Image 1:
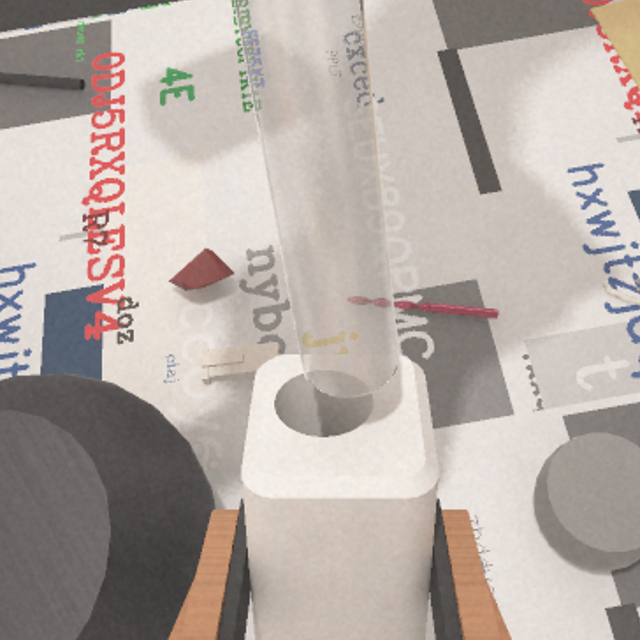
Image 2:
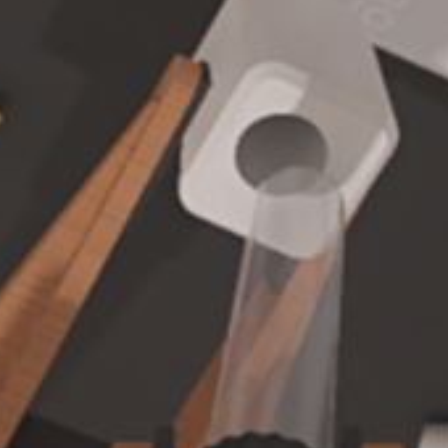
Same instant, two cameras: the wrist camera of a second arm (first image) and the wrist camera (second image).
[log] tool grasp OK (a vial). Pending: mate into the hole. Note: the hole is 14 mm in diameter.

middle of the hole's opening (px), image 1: (324, 401)
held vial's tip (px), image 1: (351, 366)
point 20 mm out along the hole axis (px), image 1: (322, 281)
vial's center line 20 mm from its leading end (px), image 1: (333, 241)
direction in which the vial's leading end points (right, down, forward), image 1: [0.12, 0.84, 0.52]
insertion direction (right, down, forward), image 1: [0.00, 0.88, 0.47]
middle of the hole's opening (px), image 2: (281, 155)
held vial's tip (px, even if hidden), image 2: (300, 203)
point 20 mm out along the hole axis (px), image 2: (288, 228)
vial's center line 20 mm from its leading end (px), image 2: (289, 285)
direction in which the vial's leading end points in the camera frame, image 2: [0.07, -0.37, 0.93]
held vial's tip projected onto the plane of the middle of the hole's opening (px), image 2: (296, 176)
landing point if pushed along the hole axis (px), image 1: (351, 411)

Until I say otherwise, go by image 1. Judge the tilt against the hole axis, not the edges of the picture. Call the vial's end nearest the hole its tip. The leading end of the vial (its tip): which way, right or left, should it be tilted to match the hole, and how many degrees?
Left, 7°

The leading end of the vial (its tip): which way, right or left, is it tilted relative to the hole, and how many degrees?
Right, 7°

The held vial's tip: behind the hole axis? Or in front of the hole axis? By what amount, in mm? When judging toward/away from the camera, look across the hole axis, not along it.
2.0 mm in front

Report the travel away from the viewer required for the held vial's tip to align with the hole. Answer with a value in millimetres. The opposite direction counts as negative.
2.0

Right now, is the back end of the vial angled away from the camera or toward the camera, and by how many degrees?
Toward the camera, 3 degrees

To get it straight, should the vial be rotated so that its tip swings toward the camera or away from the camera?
Toward the camera

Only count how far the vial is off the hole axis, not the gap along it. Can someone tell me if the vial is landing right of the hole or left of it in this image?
It's landing right of it.

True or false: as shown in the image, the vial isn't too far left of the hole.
True
